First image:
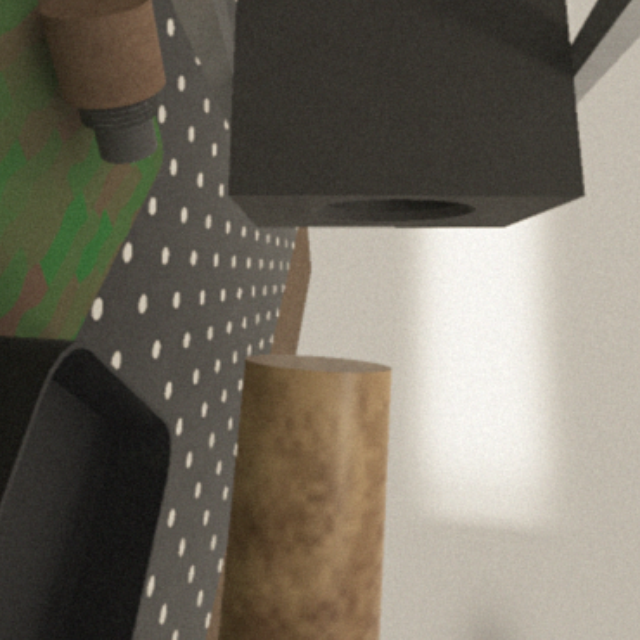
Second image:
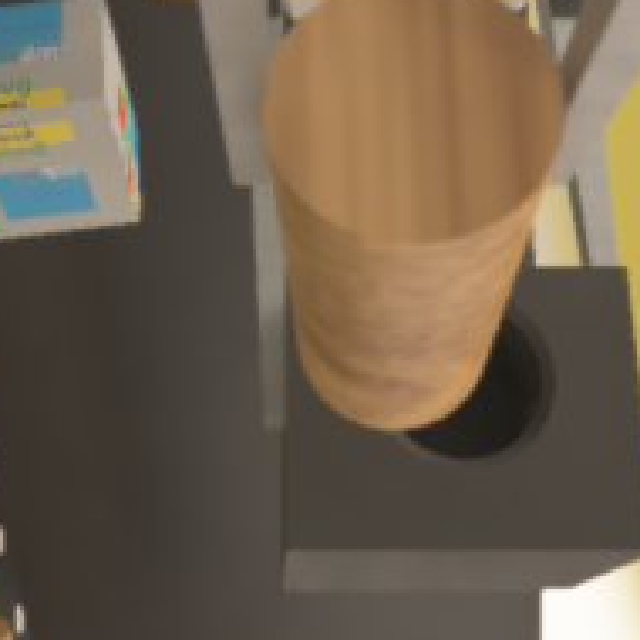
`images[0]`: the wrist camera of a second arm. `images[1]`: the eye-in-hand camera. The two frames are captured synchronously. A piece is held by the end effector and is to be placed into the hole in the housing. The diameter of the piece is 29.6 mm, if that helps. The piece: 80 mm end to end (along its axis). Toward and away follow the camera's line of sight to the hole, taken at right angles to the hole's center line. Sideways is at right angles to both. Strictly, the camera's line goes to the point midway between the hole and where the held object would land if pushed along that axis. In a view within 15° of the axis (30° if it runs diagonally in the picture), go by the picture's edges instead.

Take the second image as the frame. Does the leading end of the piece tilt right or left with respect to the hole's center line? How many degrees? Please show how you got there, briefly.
Leading end at (391, 336)
50 mm back along its center line: (402, 217)
If it were straight, that would be at (430, 216)
The difference has a component of 25.0 px left
At about 8.34 px/mm, that's 25.0 / 8.34 = 3.0 mm
Its tail end leans asin(3.0 / 50) = 3° that way, so its leading end points right
Answer: 3° right
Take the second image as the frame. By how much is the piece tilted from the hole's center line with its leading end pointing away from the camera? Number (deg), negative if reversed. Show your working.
If it were straight, the piece would be seen about 18° from end-on
It's seen about 17° from end-on
Its tail end leans 18 - 17 = 1° towards the camera, so its leading end points away from the camera
Answer: 1
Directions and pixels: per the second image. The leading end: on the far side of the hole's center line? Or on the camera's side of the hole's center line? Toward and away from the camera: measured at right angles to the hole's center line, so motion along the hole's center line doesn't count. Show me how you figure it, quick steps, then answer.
The second image: leading end at (391, 336), hole at (462, 374)
The first image: leading end at (318, 362), hole at (393, 211)
Let g be the gap along the axis, d the offset away from the second image's camera, and s the offset to the right in the second image
s ≈ -13.3 mm
In the second image it looks -0.2 mm out along the axis: 0.3 g + 0.95 d + 0.09 s = -0.2
In the first image it looks 30.2 mm out along the axis: 0.99 g - 0.11 d + 0.07 s = 30.2
Solving: g = 30.5 mm, d = -8.6 mm
Answer: camera's side
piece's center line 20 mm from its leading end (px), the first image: (311, 470)
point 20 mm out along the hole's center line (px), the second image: (479, 343)
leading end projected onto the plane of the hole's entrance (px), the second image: (376, 385)
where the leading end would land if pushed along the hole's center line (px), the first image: (319, 212)
